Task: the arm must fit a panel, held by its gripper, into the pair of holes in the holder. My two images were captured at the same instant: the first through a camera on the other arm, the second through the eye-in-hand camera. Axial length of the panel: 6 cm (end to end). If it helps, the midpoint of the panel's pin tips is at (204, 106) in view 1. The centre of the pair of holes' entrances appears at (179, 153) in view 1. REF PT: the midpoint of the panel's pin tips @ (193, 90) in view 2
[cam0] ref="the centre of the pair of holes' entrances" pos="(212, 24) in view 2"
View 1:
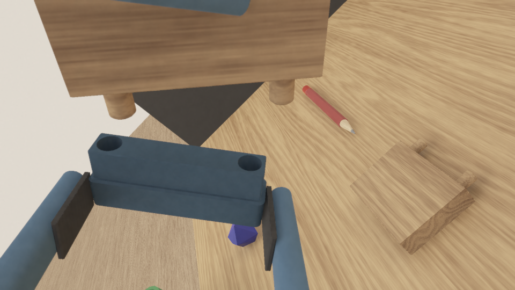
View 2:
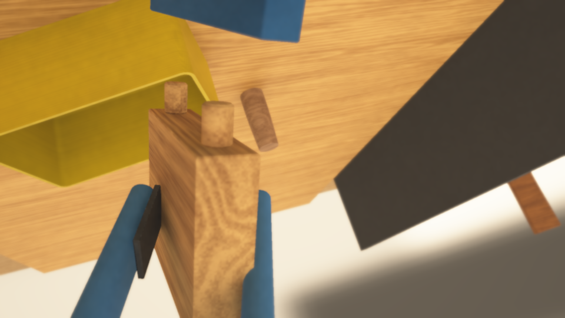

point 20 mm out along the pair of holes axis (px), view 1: (178, 100)
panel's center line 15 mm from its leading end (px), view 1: (198, 58)
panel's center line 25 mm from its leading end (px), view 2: (191, 174)
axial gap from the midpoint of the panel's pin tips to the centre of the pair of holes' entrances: 19.2 mm
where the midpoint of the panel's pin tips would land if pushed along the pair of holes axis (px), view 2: (198, 20)
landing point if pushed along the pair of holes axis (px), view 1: (202, 156)

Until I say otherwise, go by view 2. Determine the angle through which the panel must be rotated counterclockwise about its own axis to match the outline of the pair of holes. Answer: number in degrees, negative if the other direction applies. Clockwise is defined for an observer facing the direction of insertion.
-13

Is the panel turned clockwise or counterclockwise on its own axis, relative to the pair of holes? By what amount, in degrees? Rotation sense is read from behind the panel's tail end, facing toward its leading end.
13 degrees counterclockwise

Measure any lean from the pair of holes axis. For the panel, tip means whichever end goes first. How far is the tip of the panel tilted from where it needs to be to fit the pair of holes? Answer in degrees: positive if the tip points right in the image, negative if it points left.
-3°

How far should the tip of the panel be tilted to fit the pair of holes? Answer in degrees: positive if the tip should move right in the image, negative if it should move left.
+3°

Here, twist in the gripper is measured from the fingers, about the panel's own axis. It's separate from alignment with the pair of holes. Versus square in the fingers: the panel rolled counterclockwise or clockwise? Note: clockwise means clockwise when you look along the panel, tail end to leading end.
clockwise

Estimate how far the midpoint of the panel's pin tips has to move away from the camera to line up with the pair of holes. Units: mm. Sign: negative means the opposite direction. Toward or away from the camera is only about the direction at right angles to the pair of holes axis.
-6.7

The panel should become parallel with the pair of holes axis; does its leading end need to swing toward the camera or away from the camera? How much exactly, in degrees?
6 degrees toward

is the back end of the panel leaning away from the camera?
no

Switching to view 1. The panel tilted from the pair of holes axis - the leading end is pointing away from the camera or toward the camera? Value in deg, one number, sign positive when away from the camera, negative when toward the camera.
-1

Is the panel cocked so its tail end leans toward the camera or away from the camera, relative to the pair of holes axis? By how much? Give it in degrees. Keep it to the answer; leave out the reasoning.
1 degree away
